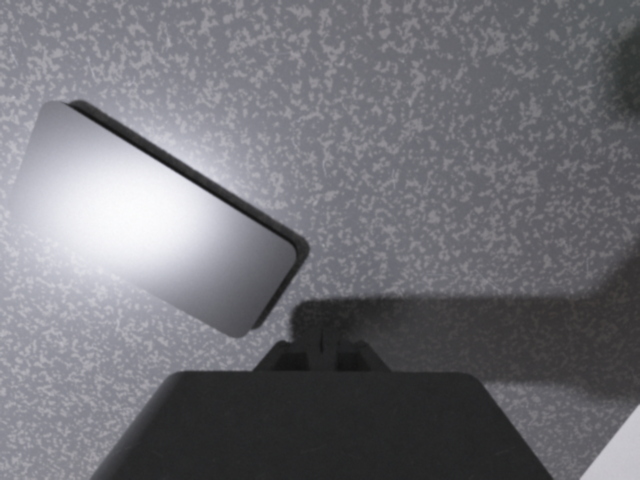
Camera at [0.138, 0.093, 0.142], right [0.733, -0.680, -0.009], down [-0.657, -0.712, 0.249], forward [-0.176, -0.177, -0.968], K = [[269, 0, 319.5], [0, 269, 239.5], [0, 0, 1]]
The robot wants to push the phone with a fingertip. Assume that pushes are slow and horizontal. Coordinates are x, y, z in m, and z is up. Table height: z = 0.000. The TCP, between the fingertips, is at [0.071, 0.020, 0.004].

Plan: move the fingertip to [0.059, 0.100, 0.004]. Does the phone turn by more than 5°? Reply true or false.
false
